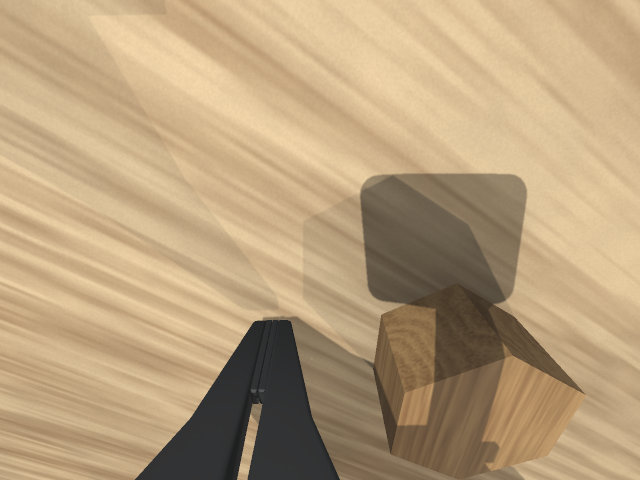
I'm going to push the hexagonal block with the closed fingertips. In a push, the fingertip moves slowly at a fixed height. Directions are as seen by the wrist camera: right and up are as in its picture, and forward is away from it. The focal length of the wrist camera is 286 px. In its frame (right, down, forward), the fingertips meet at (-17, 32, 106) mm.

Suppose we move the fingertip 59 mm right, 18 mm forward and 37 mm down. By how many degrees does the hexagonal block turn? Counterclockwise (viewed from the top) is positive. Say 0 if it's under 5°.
43

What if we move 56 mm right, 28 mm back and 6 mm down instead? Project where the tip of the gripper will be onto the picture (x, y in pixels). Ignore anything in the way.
(460, 379)

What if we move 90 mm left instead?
(29, 325)
